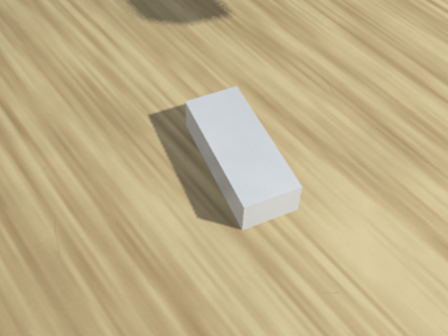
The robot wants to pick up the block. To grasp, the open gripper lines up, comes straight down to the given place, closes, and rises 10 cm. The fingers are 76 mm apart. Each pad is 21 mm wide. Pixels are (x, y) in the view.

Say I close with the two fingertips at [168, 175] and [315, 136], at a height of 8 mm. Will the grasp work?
Yes
